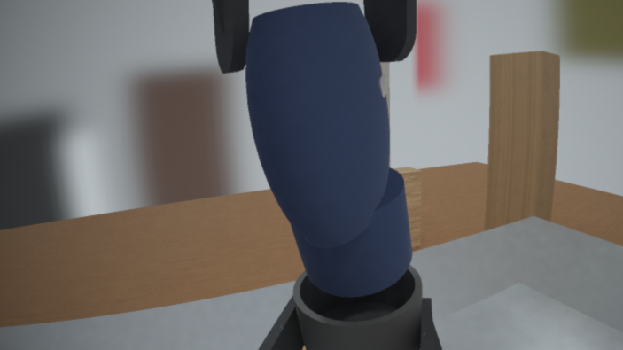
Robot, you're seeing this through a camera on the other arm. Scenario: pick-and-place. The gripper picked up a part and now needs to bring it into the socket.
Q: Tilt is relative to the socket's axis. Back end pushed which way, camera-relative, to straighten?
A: Away from the camera.
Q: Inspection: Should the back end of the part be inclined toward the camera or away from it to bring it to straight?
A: The back end should be inclined 6.9° away from the camera.
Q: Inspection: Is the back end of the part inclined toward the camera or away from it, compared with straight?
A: The back end is inclined 6.9° toward the camera.
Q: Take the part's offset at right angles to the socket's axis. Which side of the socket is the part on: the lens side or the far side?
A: the lens side
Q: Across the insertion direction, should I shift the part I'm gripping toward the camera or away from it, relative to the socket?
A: I should shift it away from the camera.
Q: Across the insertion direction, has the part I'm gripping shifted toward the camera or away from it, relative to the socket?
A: It has shifted toward the camera.
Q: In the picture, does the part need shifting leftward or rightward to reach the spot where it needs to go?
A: It needs shifting leftward.
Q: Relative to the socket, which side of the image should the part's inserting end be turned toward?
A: Left
